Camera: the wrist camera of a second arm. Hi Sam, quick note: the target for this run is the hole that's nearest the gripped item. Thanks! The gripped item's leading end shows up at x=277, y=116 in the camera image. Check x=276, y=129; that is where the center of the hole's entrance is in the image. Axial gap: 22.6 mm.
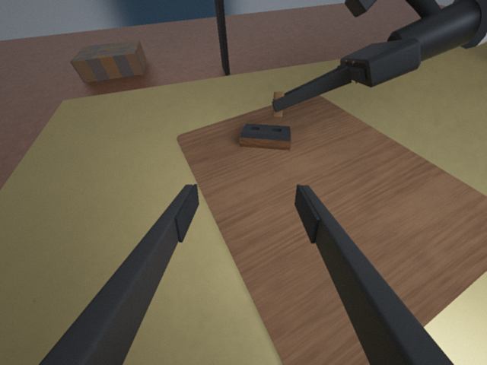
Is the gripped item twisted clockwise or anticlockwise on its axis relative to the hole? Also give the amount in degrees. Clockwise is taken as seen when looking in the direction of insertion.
Hard to tell from this view: probably between 14° clockwise and 34° anticlockwise. I'd look again from closer, or from another side.
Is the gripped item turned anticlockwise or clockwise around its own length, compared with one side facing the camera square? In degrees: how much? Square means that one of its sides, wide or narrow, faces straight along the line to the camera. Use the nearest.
Hard to tell from this view: somewhere between 24° clockwise and 24° anticlockwise. A closer look or another angle would help.
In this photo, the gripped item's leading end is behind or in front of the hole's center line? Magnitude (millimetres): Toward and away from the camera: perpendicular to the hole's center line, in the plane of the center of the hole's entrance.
Unclear from this view: probably between 12.0 mm in front and 9.0 mm behind. I'd look again from closer, or from another side.
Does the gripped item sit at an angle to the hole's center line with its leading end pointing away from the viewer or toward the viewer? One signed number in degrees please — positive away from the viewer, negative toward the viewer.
-4
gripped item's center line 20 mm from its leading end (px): x=278, y=101
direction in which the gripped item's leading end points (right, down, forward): [0.01, 0.87, 0.49]
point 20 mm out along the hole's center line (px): x=277, y=116
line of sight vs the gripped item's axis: 80°
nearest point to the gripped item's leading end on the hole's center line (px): x=278, y=115
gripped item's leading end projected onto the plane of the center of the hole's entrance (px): x=275, y=131
